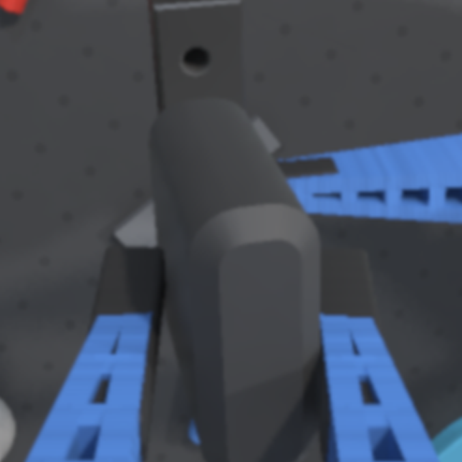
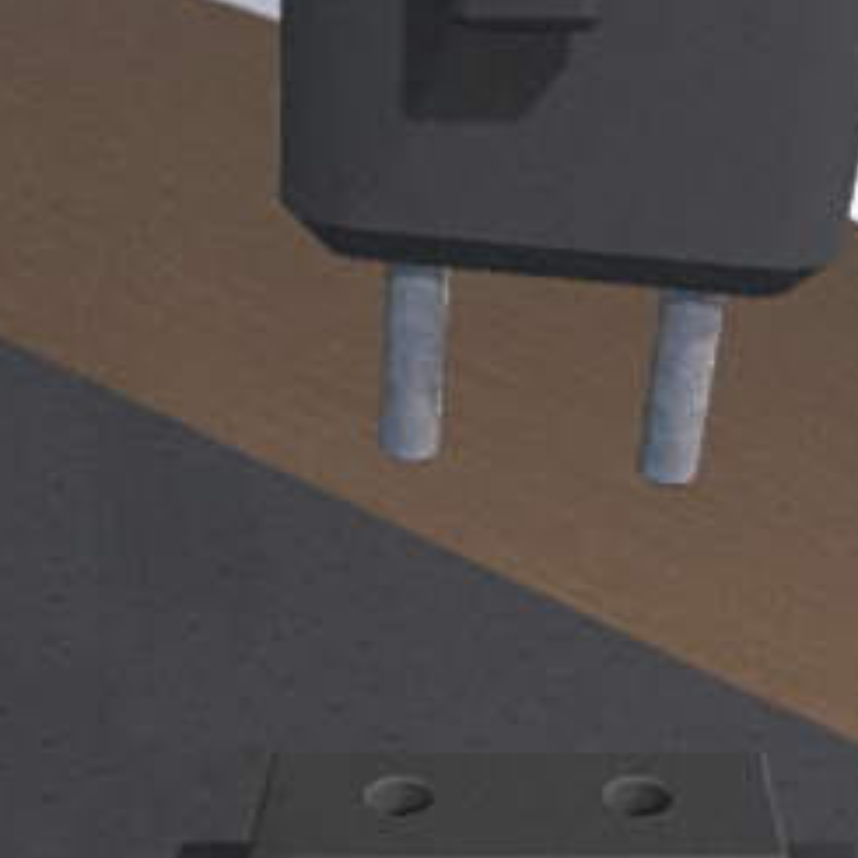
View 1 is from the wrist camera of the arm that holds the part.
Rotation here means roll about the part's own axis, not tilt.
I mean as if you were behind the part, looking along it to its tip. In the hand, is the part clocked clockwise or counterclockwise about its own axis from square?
Counterclockwise

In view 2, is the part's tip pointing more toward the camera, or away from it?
Away

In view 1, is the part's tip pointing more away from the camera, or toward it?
Away
